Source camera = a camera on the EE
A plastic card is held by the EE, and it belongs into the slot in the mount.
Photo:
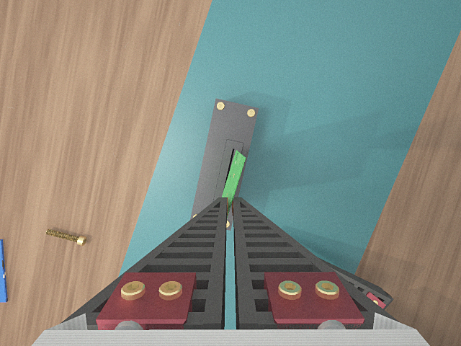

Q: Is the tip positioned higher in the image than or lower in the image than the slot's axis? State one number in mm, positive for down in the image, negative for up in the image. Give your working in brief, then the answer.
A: Tip at [227, 181], slot at [226, 179]
Gap along the axis ≈ 10.6 mm
Pushed straight in, it lands at [226, 179]
Its miss has a component of 0.0 px up in the image
Scale that way ≈ 1.14 px/mm
Offset = 0.0 / 1.14 = 0.0 mm
Answer: 0.0

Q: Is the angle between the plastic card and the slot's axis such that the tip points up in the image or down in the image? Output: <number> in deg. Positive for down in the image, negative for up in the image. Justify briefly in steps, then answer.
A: Tip at [227, 181]
50 mm back along its center line: [228, 192]
If it were straight, that would be at [228, 192]
The difference has a component of 0.2 px up in the image
At about 1.48 px/mm, that's 0.2 / 1.48 = 0.1 mm
Its back end leans asin(0.1 / 50) = 0° that way
Answer: 0

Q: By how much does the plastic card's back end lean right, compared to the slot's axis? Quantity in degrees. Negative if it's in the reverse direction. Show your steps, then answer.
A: Tip at [227, 181]
50 mm back along its center line: [228, 192]
If it were straight, that would be at [228, 192]
The difference has a component of 0.1 px right
At about 1.5 px/mm, that's 0.1 / 1.5 = 0.1 mm
Its back end leans asin(0.1 / 50) = 0° that way
Answer: 0

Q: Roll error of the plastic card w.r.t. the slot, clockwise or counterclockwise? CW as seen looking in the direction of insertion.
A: Clockwise

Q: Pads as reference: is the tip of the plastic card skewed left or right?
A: Left

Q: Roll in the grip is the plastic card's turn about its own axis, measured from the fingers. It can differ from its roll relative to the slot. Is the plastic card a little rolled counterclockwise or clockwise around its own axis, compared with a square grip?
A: Clockwise

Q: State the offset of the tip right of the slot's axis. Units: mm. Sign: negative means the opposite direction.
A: 0.0
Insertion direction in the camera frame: [-0.03, -0.12, 0.99]
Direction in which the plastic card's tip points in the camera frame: [-0.03, -0.12, 0.99]
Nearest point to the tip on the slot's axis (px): [227, 181]
